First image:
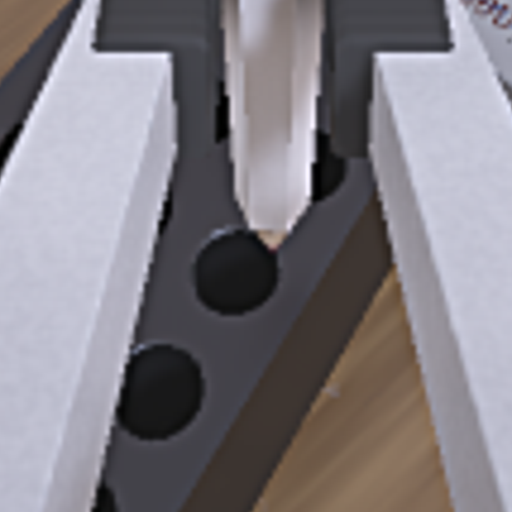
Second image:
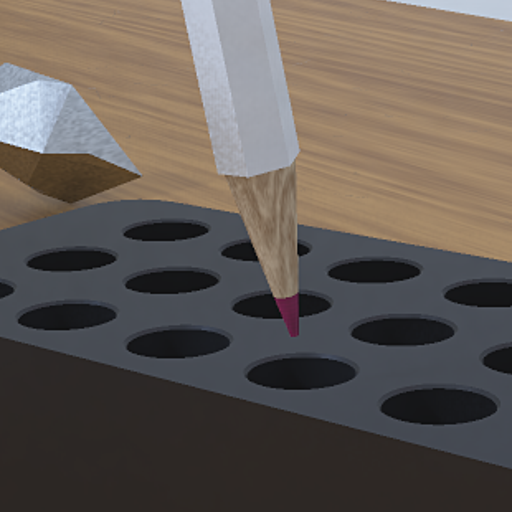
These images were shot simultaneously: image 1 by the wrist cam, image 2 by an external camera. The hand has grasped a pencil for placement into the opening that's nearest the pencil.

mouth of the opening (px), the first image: [235, 270]
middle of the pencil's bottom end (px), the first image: [272, 247]
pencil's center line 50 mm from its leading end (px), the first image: [272, 126]
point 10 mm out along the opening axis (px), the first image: [226, 242]
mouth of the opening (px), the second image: [301, 370]
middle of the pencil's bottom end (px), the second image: [294, 335]
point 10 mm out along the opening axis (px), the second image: [299, 296]
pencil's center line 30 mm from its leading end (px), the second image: [247, 108]
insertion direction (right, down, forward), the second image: [0.03, 0.97, 0.23]
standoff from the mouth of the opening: 6.9 mm
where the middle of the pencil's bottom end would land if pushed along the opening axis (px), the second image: [296, 388]
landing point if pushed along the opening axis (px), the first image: [277, 266]

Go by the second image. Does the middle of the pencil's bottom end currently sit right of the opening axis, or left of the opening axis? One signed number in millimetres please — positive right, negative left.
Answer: -0.7

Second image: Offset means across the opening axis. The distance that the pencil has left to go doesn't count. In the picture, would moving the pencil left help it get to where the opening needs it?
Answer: No

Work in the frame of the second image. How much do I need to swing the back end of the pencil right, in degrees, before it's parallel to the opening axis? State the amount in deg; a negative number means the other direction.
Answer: 9

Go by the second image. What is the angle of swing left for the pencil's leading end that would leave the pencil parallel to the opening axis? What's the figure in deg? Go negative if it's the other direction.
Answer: 9

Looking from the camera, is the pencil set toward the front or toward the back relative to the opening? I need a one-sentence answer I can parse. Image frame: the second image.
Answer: It is set toward the front.

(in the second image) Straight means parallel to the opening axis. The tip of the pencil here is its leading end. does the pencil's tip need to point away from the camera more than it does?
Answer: no

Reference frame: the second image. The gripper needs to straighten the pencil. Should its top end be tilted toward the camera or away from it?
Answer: away
